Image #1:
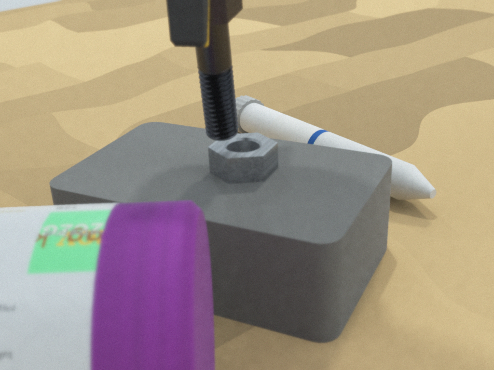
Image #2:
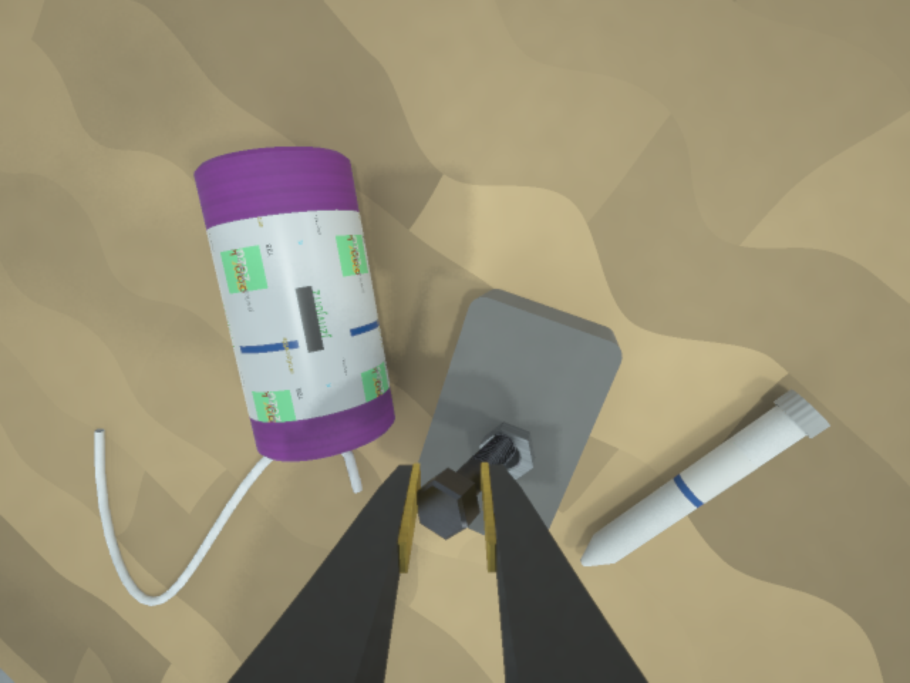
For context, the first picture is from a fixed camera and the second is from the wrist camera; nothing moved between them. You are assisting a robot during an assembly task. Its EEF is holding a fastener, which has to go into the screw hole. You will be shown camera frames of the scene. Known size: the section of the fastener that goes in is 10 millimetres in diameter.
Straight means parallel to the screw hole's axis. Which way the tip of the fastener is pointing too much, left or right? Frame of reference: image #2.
It points too much to the right.

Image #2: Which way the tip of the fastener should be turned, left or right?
It should be turned to the left.

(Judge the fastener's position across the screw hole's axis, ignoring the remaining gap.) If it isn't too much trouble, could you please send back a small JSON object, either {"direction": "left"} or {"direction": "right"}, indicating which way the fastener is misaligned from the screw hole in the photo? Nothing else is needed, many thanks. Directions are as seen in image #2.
{"direction": "left"}

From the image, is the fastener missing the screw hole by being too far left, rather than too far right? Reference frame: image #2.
Yes

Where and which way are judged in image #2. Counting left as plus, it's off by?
2.1 mm

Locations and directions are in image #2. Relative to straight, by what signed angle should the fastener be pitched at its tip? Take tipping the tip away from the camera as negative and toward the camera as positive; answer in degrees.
-4°

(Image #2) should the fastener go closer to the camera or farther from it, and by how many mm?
farther from the camera, 5.7 mm

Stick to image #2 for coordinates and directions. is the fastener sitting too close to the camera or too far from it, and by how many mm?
too close to the camera, 5.7 mm
